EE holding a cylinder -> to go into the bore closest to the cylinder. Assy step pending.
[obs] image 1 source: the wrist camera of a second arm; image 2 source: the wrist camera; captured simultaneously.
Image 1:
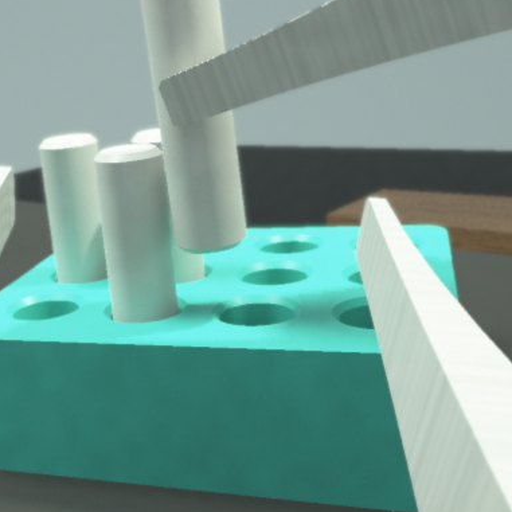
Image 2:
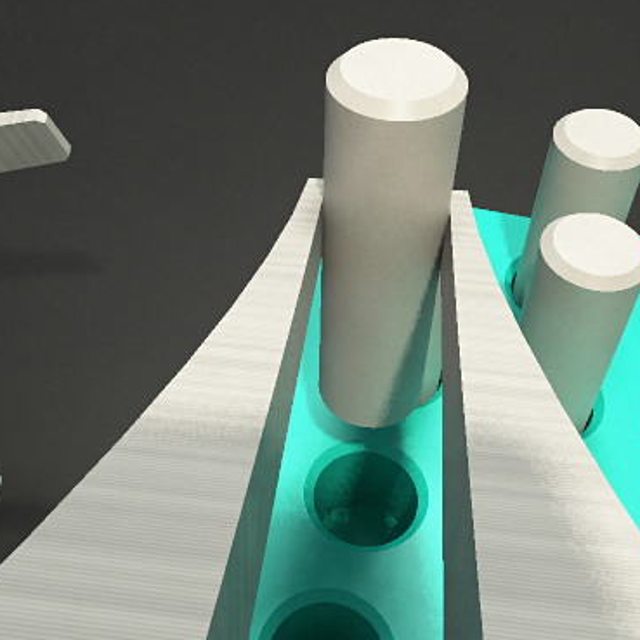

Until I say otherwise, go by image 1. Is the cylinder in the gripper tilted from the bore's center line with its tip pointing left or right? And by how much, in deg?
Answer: Right, 3°

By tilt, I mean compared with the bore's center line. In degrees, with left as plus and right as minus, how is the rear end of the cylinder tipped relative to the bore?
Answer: +3°
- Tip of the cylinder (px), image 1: [212, 245]
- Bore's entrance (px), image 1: [256, 309]
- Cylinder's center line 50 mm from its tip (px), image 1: [189, 70]
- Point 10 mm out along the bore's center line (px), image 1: [253, 277]
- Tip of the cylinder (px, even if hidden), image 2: [369, 391]
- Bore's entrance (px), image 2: [366, 492]
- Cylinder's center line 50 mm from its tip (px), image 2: [386, 201]
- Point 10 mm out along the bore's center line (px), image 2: [368, 467]
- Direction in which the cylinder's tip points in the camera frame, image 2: [0.00, 0.72, 0.69]
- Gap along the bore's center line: 20.6 mm
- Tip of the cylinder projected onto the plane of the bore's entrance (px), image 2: [364, 446]
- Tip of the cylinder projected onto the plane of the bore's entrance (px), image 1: [217, 312]

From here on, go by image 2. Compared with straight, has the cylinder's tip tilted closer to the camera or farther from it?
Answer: Closer to the camera.

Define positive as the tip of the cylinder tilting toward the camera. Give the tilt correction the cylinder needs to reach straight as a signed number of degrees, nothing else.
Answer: -3
